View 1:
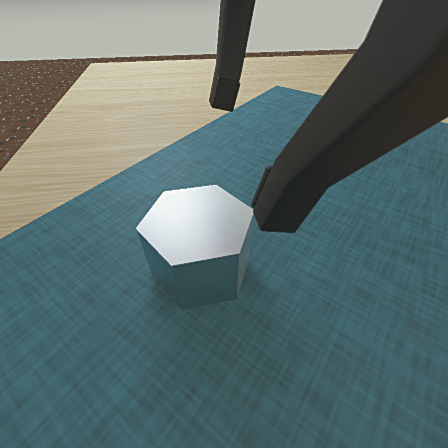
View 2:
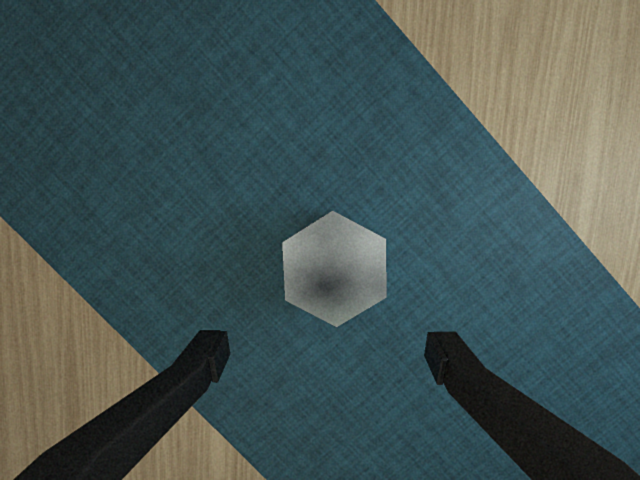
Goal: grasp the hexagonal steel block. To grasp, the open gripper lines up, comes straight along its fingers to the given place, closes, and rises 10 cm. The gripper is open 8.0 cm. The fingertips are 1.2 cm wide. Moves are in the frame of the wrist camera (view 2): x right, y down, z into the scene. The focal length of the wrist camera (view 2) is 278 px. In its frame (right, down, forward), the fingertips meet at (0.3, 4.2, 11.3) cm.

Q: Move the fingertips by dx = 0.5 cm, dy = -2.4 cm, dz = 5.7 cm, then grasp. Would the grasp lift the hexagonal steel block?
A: Yes

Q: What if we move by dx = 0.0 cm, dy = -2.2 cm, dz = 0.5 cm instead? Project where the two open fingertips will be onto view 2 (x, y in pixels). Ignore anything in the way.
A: (233, 286) and (420, 287)

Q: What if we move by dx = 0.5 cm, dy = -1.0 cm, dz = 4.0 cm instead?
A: (262, 298) and (407, 298)

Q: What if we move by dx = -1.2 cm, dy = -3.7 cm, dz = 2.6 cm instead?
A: (222, 249) and (381, 248)

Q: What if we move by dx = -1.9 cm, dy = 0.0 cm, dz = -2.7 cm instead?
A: (141, 374) and (397, 376)

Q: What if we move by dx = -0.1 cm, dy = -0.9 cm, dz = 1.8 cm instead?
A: (238, 309) and (407, 310)

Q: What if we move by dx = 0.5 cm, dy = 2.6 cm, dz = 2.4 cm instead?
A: (255, 375) and (416, 377)

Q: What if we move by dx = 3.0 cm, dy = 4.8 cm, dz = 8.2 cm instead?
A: (310, 366) and (424, 367)

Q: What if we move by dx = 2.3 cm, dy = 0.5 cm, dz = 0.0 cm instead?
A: (285, 355) and (482, 356)
